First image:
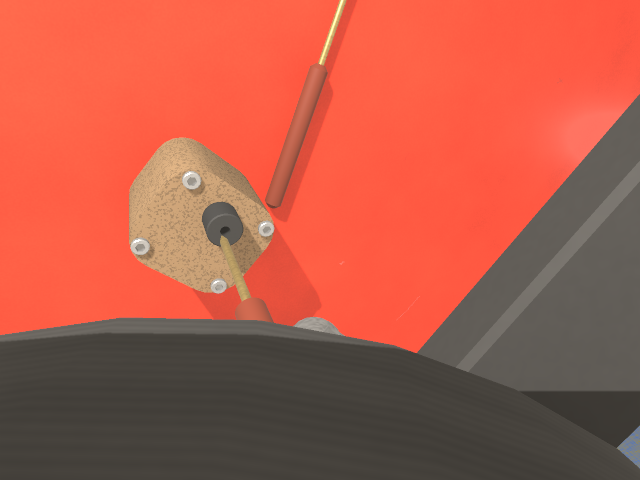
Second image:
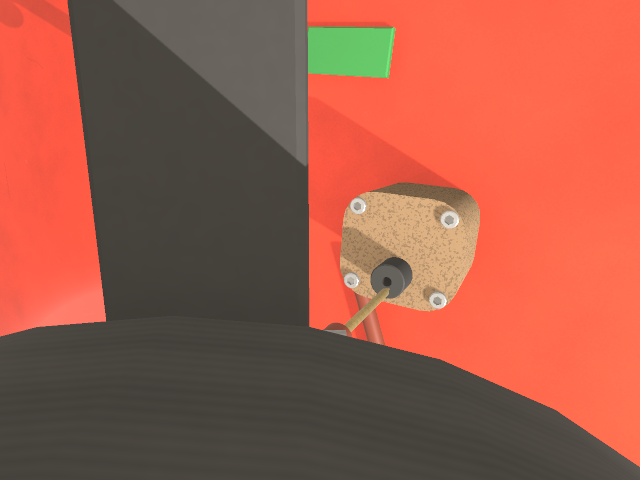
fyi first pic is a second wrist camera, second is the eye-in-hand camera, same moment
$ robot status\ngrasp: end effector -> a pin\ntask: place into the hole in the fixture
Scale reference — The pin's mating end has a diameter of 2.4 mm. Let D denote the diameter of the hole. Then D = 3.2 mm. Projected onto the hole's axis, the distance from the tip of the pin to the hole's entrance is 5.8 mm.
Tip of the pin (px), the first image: (221, 235)
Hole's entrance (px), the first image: (225, 231)
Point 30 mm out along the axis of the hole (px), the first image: (246, 282)
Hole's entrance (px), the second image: (386, 281)
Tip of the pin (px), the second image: (388, 288)
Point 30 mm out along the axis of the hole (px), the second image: (350, 314)
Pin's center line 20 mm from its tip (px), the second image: (365, 311)
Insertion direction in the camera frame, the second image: [0.45, -0.20, 0.87]
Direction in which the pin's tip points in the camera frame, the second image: [0.45, -0.20, 0.87]
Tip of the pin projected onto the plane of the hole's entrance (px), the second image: (394, 283)
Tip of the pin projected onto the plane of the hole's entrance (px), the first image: (218, 227)
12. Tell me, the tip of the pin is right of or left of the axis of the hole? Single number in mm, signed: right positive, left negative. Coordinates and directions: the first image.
-1.5
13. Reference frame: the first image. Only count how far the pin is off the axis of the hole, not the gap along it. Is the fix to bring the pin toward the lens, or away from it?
Away from the lens, 2.0 mm.
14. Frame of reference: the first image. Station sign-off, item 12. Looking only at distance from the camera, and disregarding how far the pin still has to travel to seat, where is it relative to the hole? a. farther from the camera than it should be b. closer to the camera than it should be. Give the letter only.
b
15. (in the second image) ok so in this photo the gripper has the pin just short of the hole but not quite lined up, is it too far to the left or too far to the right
too far to the right
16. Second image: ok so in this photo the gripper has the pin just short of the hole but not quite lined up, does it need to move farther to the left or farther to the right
farther to the left
